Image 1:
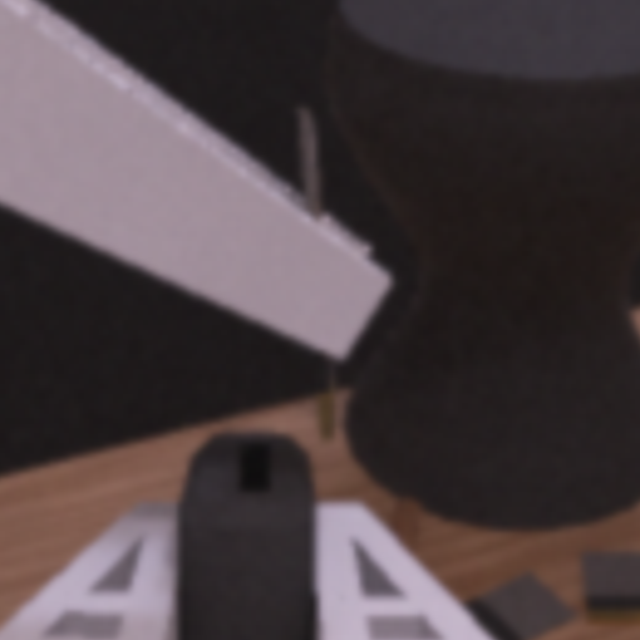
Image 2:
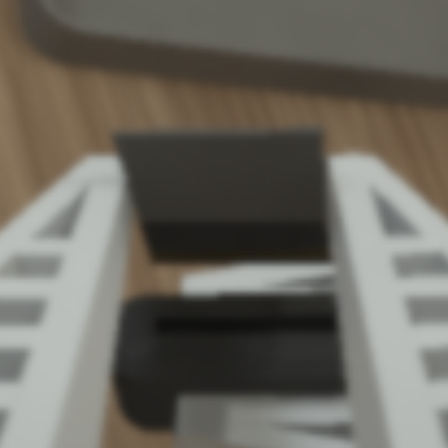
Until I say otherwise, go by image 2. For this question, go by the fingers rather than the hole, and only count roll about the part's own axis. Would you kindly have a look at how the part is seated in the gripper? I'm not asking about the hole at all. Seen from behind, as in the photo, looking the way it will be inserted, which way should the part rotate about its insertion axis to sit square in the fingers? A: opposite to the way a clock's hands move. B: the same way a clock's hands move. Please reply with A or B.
A

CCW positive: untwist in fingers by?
+3°

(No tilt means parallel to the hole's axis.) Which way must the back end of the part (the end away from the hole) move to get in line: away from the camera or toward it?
Away from the camera

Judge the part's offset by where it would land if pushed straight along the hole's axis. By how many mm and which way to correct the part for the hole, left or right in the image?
0.8 mm right

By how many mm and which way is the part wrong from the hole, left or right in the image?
0.8 mm left

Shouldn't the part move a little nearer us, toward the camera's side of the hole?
Yes

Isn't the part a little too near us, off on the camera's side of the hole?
No

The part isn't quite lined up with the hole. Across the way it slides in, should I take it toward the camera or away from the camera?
toward

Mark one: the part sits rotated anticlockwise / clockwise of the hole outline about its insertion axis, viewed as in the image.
clockwise

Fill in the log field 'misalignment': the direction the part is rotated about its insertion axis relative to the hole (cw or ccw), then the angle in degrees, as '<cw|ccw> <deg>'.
cw 3

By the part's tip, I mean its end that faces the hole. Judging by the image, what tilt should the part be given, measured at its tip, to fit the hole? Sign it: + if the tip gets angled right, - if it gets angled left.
-4°

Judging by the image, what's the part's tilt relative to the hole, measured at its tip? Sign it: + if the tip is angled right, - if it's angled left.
4°

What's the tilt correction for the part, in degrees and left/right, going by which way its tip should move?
4° left
